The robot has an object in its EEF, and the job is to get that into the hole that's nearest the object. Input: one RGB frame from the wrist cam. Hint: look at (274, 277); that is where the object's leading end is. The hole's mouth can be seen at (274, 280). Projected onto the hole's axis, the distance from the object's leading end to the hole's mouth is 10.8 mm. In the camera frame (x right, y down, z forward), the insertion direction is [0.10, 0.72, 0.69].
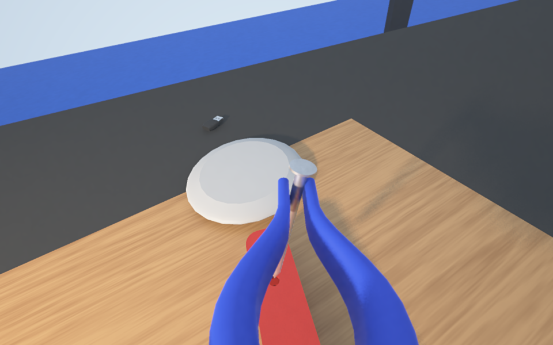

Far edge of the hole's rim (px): (272, 275)
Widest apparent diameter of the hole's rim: 11 px
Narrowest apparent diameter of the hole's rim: 11 px
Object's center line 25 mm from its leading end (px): (281, 251)
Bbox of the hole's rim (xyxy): [268, 275, 279, 286]
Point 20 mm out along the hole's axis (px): (270, 266)
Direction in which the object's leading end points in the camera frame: [-0.14, 0.80, 0.58]
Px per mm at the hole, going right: 1.6
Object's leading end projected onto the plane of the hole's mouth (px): (276, 284)

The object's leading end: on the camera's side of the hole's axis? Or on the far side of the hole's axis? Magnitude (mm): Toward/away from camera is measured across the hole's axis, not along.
3 mm to the camera's side

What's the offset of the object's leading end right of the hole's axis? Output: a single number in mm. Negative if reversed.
+1

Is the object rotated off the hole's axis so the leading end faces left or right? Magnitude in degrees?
15.8° left

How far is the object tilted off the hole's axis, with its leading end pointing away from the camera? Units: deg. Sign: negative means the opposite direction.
-3.9

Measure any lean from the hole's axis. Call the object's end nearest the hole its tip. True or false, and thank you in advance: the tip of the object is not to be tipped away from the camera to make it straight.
False
